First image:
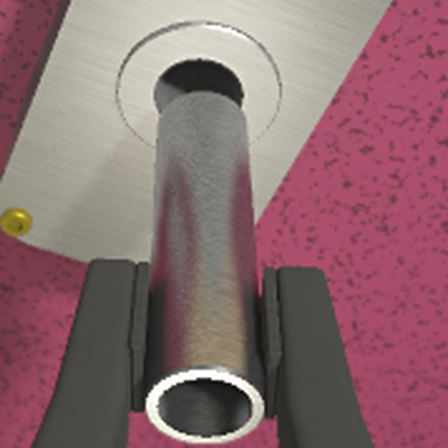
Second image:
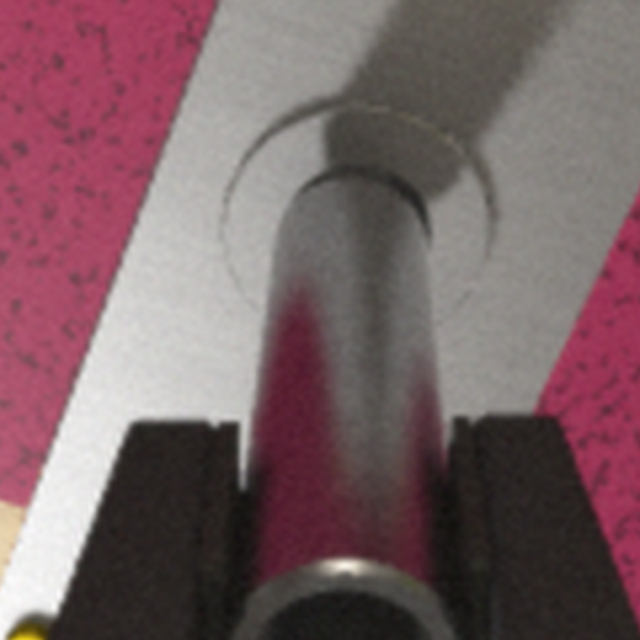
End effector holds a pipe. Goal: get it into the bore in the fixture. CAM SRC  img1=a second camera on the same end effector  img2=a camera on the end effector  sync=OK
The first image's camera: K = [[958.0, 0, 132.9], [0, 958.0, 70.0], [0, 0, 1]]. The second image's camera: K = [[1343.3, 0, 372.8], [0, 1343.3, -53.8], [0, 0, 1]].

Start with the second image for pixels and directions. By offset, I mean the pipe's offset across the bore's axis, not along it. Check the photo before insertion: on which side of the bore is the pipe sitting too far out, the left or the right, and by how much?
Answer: The left, 0.8 mm

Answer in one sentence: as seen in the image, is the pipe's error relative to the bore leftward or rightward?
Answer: Its error is leftward.

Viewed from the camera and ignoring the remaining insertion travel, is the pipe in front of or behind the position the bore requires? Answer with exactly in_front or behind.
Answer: in_front

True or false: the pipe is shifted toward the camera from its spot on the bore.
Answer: True
